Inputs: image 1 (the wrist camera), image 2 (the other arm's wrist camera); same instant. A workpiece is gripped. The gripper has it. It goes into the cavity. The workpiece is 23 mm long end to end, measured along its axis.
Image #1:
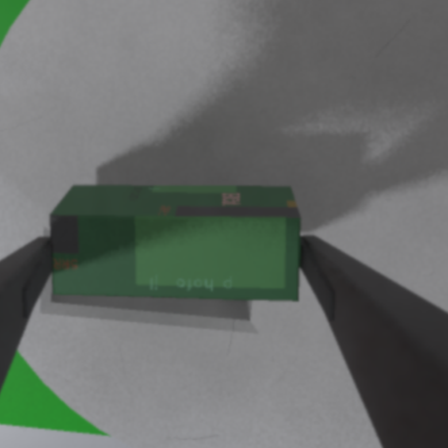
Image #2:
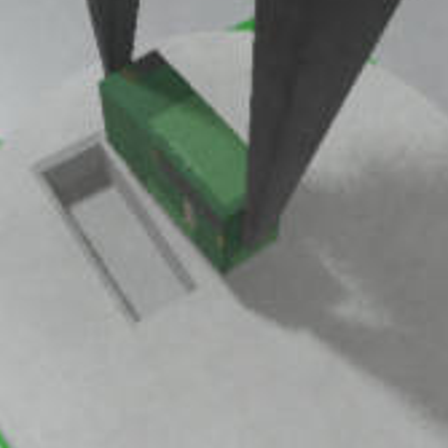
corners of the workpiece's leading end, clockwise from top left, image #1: (75, 186), (288, 187), (286, 256), (78, 251)
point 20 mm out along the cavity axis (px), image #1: (148, 315)
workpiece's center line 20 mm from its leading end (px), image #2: (188, 138)
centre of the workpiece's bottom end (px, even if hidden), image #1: (179, 220)
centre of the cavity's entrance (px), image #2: (117, 224)
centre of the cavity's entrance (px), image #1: (151, 280)
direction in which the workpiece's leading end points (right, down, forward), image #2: [0.04, 0.35, 0.93]
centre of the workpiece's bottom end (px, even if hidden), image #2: (190, 190)
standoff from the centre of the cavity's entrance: 8.5 mm
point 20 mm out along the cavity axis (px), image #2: (114, 180)
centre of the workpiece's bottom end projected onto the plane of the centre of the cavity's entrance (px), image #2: (189, 208)
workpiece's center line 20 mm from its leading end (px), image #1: (173, 252)
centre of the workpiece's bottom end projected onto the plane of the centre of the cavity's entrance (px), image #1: (179, 210)
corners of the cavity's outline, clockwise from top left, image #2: (39, 168), (99, 137), (199, 284), (136, 319)

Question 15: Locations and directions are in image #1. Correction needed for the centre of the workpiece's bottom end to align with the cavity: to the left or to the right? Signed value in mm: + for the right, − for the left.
-5.4

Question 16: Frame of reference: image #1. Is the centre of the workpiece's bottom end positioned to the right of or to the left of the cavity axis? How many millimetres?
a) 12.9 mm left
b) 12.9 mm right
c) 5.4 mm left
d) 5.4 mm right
d

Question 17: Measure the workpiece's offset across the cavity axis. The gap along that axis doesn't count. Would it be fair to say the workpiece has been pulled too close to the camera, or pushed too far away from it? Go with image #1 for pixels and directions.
pulled

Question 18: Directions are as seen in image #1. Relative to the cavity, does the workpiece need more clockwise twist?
Yes.

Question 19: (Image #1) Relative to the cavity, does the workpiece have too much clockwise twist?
No.

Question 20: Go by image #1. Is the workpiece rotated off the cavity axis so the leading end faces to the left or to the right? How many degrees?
right, 4°

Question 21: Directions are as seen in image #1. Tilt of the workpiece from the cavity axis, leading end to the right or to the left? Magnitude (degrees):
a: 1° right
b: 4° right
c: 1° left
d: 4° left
b

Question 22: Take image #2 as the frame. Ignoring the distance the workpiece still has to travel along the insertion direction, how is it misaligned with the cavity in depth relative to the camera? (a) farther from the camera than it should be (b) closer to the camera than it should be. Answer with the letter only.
a

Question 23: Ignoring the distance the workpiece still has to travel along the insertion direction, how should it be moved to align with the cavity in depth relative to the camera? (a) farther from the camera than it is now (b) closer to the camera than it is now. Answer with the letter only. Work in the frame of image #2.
b

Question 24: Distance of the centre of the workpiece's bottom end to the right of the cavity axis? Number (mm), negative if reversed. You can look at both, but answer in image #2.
16.2

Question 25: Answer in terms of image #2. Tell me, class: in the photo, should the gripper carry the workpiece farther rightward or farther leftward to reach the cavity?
It should carry it farther leftward.
